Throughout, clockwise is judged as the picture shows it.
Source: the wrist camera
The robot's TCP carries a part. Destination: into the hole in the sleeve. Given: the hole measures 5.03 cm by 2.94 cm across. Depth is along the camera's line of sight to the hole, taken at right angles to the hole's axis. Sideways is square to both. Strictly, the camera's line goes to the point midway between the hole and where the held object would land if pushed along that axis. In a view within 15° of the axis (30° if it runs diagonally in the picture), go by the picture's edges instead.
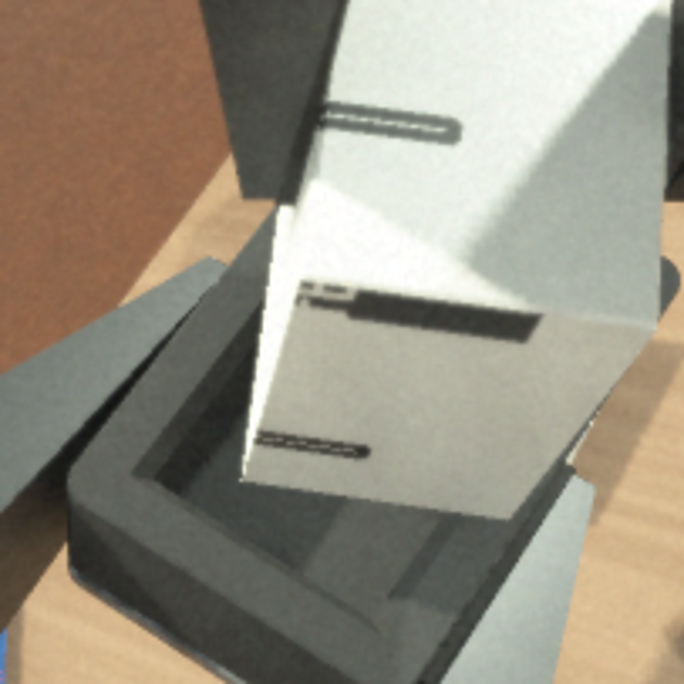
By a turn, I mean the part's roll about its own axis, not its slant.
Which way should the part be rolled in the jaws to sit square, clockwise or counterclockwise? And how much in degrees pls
Counterclockwise, 9°
